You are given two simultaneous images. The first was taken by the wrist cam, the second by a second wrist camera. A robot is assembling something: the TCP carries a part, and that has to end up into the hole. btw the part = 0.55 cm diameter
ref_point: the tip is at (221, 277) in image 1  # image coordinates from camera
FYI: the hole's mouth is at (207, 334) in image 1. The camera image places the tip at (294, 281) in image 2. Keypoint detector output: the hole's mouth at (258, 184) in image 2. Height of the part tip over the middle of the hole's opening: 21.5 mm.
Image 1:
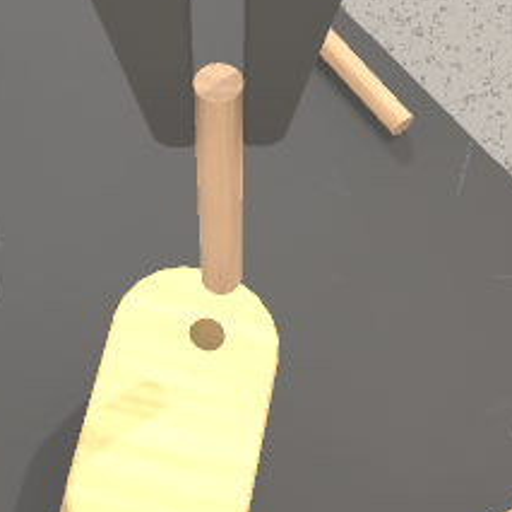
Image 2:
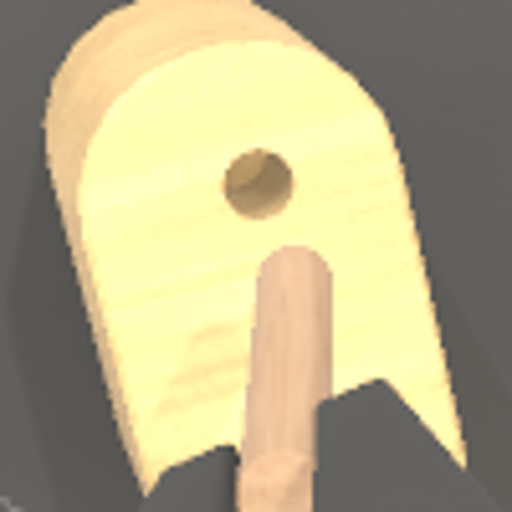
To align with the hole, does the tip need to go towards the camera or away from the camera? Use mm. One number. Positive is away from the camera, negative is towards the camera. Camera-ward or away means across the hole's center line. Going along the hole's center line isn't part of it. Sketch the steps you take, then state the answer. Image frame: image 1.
Image 1: tip at (221, 277), hole at (207, 334)
Image 2: tip at (294, 281), hole at (258, 184)
Let g be the gap along the axis, d the offset away from image 1's camera, and s the offset to the right in image 1
s ≈ -1.1 mm
In image 1 it looks 7.9 mm out along the axis: 0.48 g + 0.88 d + 0.01 s = 7.9
In image 2 it looks 6.9 mm out along the axis: 0.25 g - 0.81 d + 0.52 s = 6.9
Solving: g = 21.3 mm, d = -2.6 mm
=> 2.6

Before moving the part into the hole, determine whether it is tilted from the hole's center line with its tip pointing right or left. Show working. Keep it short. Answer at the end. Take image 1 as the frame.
Tip at (221, 277)
30 mm back along its center line: (219, 146)
If it were straight, that would be at (269, 152)
The difference has a component of 48.9 px left
At about 8.56 px/mm, that's 48.9 / 8.56 = 5.7 mm
Its rear end leans asin(5.7 / 30) = 11° that way, so its tip points right
=> Right

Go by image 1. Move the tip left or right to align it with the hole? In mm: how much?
Right, 1.1 mm
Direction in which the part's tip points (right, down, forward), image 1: [0.00, 0.52, 0.85]
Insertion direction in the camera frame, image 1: [-0.20, 0.50, 0.84]
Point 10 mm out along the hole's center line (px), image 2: (279, 210)
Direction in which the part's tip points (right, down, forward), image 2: [-0.01, -0.36, 0.93]
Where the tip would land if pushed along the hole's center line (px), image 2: (248, 220)
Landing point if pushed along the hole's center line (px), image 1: (194, 346)
